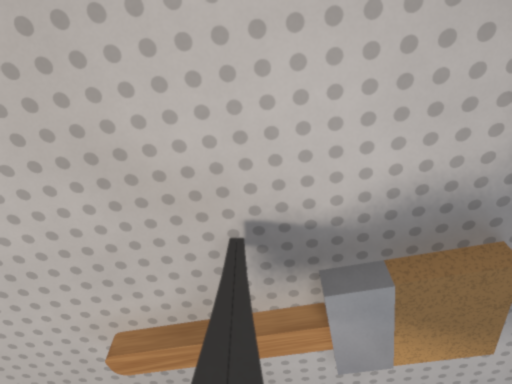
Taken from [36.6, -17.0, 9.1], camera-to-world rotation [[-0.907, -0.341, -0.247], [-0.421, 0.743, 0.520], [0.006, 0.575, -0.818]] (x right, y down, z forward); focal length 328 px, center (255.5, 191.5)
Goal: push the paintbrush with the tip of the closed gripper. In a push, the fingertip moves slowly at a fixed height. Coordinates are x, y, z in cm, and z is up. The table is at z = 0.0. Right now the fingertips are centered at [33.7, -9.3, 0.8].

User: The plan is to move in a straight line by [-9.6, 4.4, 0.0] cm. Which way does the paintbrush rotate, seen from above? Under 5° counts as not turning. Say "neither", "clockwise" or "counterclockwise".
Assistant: counterclockwise

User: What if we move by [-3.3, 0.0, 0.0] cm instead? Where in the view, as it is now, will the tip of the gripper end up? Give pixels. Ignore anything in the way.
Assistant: [317, 273]
